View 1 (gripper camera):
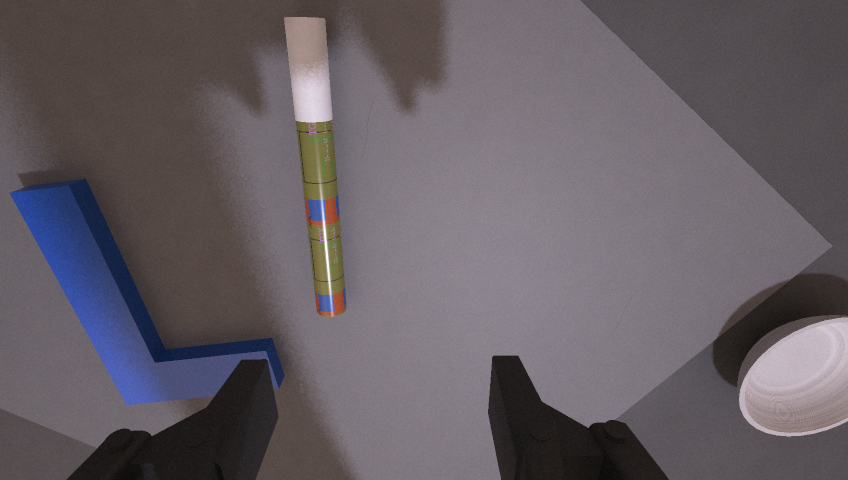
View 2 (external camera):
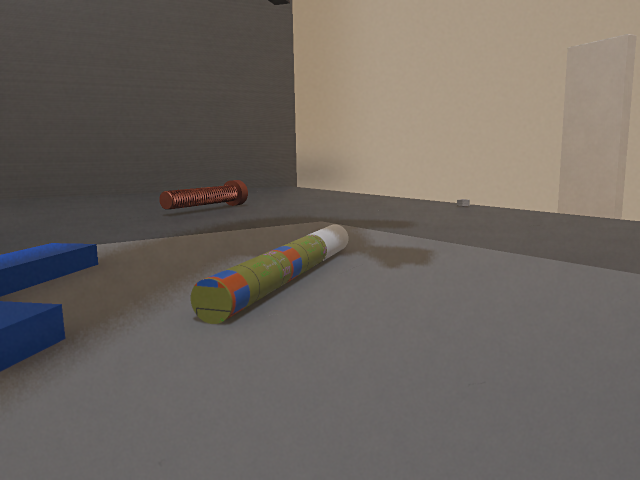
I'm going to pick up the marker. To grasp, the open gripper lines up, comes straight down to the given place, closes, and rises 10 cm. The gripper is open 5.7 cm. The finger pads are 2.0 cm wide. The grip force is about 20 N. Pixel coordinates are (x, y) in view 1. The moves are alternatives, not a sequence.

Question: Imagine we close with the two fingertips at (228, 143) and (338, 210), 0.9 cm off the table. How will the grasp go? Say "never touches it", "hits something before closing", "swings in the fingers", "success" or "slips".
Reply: hits something before closing

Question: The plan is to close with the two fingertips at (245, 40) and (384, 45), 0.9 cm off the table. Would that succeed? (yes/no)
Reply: yes

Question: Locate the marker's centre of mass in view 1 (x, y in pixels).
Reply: (320, 183)

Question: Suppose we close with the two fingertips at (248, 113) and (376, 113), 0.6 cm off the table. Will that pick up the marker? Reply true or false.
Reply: true

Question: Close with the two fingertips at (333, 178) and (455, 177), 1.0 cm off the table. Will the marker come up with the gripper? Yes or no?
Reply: No

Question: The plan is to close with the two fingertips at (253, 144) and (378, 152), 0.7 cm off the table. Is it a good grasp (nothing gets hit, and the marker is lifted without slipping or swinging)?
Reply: Yes.

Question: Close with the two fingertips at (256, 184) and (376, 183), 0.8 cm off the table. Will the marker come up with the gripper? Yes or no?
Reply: Yes

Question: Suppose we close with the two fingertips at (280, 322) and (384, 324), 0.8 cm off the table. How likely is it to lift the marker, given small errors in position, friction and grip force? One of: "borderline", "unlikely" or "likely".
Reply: borderline

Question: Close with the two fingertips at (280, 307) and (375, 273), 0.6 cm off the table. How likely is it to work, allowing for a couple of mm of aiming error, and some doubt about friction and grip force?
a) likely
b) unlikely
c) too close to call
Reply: a
